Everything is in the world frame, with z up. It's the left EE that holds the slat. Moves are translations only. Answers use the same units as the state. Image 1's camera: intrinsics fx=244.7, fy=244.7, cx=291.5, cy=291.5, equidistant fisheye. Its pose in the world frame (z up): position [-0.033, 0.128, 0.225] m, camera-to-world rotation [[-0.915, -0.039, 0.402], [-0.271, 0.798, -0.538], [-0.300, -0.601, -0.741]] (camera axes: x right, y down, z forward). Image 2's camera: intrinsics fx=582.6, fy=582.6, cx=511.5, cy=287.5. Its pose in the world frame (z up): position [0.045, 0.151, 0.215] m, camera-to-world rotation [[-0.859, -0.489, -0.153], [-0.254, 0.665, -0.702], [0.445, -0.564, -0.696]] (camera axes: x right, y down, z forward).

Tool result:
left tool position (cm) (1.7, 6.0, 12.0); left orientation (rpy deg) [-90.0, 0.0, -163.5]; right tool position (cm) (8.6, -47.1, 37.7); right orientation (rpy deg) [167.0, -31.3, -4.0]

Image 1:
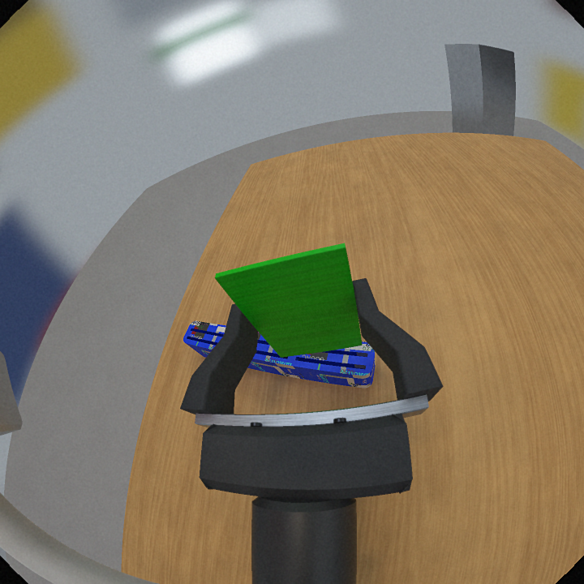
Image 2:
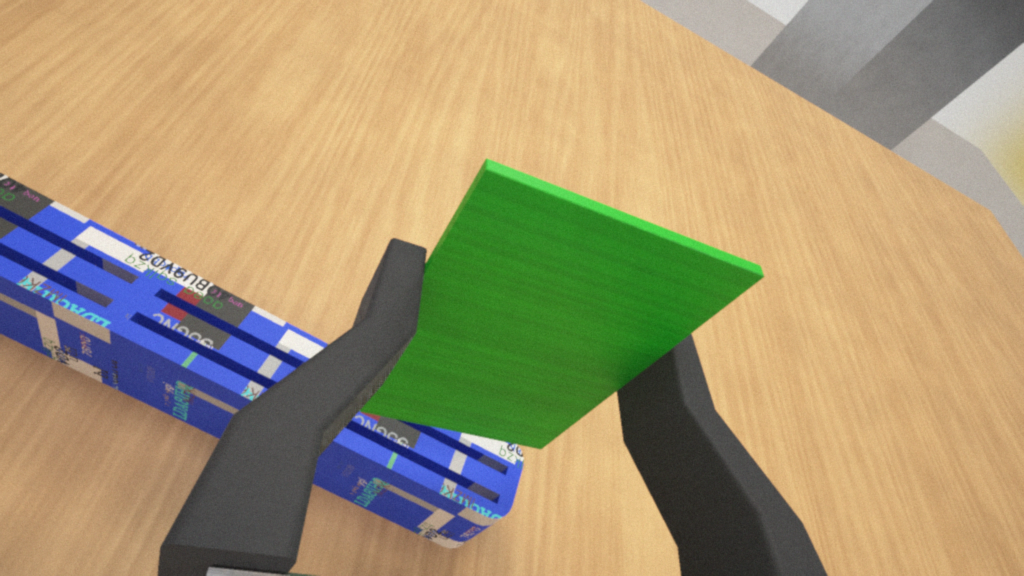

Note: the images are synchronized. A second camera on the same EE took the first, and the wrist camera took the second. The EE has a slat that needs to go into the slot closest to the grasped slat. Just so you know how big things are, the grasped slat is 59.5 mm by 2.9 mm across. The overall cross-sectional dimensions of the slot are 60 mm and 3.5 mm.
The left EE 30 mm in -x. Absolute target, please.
(-1.3, 6.0, 12.0)
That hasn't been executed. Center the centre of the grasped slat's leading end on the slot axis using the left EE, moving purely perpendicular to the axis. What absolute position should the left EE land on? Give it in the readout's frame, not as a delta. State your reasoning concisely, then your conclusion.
Now at (1.7, 6.0, 12.0)
Move by (-0.1, -0.2, 0.0)
x: 1.7 - 0.1 = 1.6
y: 6.0 - 0.2 = 5.8
z: 12.0 + 0.0 = 12.0
Final answer: (1.6, 5.8, 12.0)
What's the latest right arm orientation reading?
[167.0, -31.3, -4.0]
